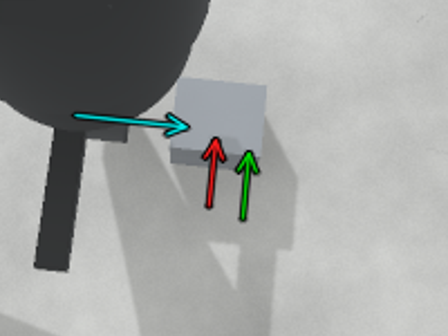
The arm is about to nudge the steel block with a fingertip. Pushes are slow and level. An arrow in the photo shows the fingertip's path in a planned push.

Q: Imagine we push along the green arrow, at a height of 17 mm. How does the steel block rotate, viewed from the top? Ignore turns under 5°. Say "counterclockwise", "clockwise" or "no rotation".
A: counterclockwise
